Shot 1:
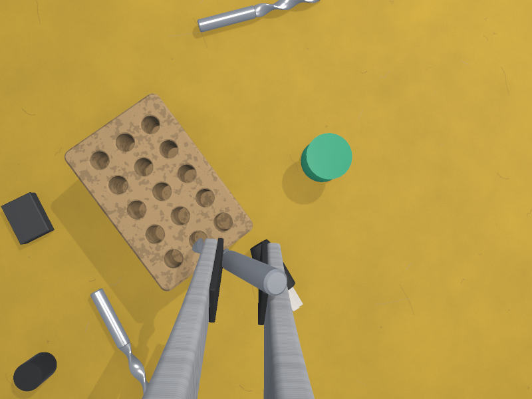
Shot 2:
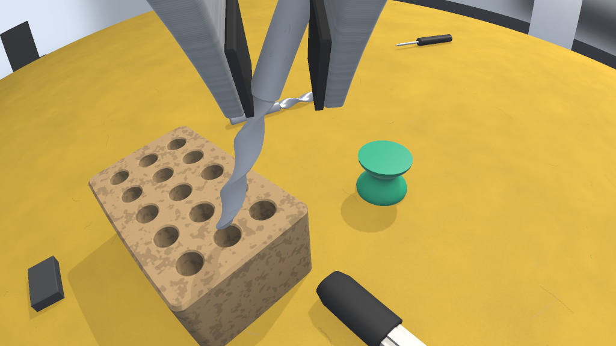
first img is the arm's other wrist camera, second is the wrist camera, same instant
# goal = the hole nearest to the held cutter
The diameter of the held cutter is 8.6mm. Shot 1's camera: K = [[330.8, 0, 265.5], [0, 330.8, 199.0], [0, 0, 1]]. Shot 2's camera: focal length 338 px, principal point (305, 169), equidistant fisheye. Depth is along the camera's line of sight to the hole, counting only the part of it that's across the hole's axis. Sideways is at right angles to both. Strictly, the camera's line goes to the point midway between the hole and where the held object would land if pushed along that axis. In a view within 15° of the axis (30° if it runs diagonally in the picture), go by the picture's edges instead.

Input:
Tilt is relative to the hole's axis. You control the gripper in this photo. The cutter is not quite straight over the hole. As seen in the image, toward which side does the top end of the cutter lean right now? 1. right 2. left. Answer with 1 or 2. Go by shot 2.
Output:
1

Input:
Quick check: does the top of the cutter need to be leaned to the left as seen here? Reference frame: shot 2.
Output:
Yes.

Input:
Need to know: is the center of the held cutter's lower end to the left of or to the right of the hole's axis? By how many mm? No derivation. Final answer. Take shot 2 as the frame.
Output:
Right, 1 mm

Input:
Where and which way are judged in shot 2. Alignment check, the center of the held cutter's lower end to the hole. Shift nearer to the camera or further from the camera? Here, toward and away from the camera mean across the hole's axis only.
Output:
Further

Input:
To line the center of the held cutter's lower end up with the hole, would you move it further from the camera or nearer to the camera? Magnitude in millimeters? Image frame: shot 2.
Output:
Further, 2 mm
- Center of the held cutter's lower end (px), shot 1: (197, 244)
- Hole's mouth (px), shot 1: (197, 240)
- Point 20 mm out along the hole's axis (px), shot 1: (192, 244)
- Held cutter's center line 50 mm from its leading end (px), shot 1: (227, 259)
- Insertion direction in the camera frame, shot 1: [-0.06, 0.03, 1.00]
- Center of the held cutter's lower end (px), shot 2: (224, 223)
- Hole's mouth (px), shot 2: (226, 235)
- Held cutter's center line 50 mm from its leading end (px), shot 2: (261, 103)
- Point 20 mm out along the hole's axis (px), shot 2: (214, 197)
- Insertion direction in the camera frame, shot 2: [0.05, 0.77, 0.64]
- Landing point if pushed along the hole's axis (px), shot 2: (229, 237)
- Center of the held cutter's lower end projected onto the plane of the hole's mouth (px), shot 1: (199, 243)

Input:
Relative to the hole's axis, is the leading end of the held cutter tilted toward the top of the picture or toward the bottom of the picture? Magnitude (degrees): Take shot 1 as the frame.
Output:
Up, 2°

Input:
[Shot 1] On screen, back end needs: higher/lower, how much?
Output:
Higher, 2°
